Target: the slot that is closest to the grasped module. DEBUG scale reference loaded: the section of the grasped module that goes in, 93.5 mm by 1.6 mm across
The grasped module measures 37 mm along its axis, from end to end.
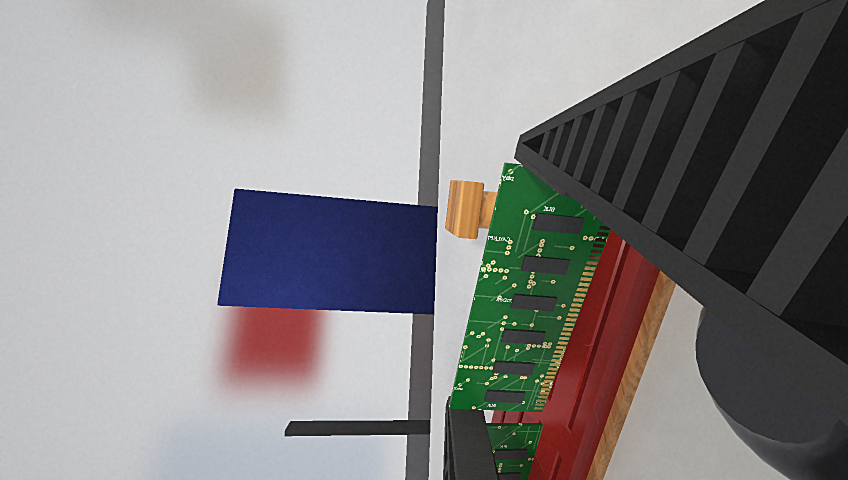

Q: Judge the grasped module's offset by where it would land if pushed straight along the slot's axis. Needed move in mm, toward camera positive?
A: -1.0 mm
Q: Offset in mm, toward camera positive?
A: 1.0 mm
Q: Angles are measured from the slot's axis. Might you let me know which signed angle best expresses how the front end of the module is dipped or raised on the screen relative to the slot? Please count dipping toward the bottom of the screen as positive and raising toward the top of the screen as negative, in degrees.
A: +2°
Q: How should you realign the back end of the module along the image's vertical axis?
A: Tilt it down
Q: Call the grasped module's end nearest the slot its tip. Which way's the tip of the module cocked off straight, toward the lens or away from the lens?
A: Toward
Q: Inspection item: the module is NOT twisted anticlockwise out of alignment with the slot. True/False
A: True
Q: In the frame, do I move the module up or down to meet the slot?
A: down
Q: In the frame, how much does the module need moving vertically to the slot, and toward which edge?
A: 3.0 mm, toward the bottom edge
